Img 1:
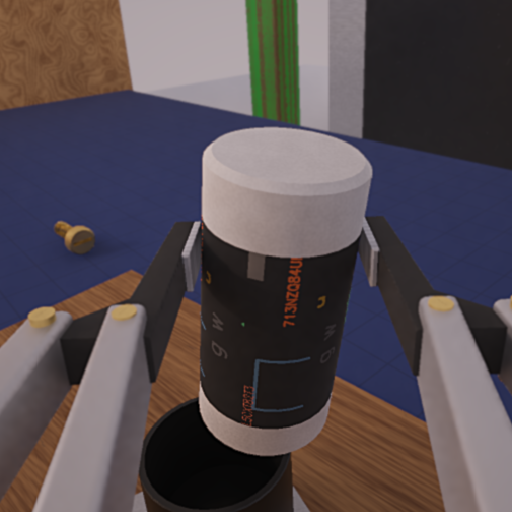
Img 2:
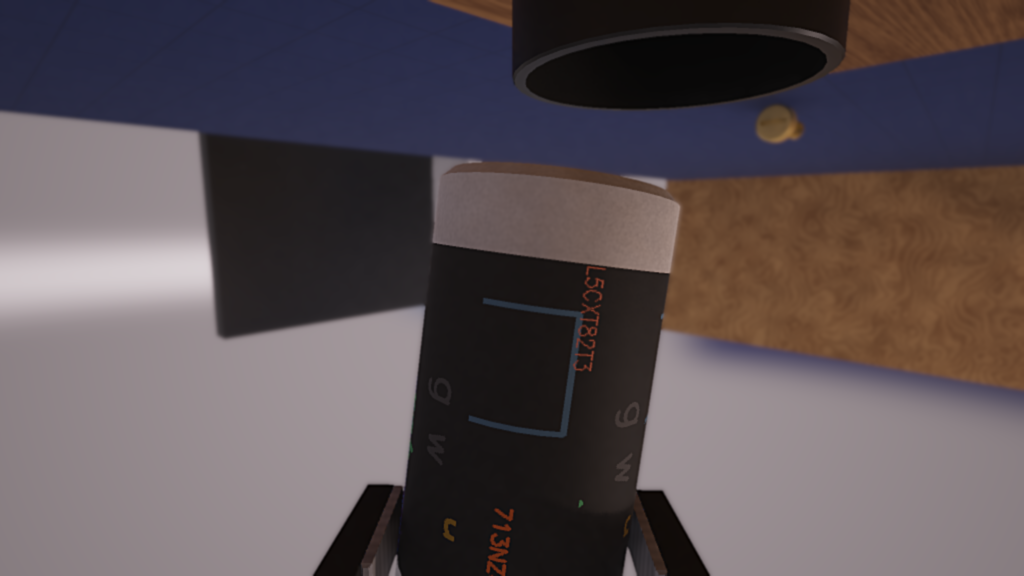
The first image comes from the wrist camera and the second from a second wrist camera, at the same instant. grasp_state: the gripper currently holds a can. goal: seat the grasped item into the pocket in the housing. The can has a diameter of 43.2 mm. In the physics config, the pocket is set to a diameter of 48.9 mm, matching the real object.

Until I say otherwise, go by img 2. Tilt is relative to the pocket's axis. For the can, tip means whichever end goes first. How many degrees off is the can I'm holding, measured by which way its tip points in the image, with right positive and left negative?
6°
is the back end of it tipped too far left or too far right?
left
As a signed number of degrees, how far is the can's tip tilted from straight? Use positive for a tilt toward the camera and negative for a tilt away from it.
-5°
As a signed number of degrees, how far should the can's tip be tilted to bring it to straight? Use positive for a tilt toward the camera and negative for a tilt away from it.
+5°
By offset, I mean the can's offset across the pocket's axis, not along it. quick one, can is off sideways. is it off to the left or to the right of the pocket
to the left
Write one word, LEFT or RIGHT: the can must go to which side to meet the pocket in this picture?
RIGHT
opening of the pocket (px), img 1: (215, 446)
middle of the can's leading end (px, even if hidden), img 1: (263, 403)
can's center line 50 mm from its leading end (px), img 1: (275, 281)
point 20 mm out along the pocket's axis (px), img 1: (209, 402)
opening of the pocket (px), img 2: (664, 81)
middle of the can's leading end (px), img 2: (559, 184)
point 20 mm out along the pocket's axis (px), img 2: (659, 197)
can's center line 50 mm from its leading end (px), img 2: (523, 446)
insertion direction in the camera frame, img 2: [0.00, -0.99, -0.15]
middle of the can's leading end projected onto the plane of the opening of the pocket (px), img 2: (560, 83)
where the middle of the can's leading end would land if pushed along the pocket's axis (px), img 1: (266, 442)
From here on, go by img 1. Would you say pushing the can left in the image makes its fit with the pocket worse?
No
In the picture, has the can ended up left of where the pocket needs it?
No
